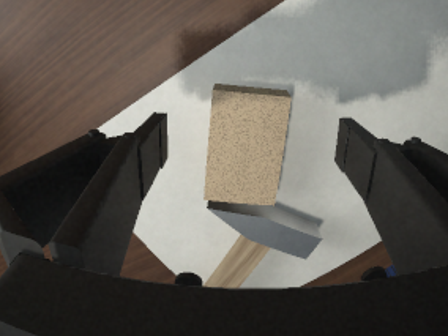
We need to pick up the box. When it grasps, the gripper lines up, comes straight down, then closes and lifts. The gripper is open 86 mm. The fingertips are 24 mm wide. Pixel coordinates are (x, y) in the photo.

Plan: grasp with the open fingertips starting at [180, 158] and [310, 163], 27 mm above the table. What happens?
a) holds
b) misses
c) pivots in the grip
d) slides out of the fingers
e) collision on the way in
b
